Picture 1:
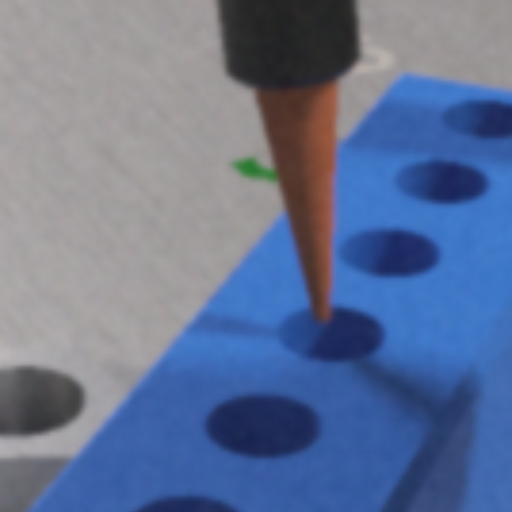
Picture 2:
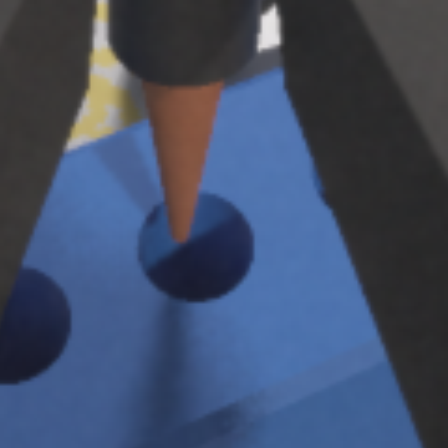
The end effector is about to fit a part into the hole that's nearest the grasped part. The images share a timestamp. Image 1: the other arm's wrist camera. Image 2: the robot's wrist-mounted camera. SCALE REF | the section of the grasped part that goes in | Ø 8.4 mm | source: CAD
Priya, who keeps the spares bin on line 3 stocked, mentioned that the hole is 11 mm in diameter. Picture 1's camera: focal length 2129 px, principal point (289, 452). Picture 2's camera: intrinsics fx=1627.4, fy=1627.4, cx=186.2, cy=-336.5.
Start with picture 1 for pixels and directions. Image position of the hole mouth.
(331, 333)

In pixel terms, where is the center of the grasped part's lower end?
(322, 318)

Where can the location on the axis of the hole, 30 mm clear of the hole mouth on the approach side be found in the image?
(340, 49)

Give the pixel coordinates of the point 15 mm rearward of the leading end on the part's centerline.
(305, 172)

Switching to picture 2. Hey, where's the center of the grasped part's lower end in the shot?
(179, 234)

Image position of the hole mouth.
(195, 245)

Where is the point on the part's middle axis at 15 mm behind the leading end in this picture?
(181, 120)

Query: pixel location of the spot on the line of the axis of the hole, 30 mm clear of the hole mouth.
(197, 64)

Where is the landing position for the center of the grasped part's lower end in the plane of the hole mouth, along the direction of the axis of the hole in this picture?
(179, 246)

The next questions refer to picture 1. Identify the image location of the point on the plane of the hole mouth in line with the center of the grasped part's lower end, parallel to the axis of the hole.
(321, 338)

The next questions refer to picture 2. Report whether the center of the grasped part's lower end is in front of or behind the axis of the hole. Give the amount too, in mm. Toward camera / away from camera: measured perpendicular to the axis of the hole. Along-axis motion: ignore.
0 mm

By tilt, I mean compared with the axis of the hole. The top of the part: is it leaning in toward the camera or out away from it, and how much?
Out away from the camera, 11 degrees

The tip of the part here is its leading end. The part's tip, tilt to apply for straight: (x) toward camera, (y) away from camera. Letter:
y

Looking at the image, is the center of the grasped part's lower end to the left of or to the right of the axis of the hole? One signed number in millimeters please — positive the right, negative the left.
-2

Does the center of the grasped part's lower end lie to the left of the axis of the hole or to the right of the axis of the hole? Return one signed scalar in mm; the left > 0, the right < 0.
+2
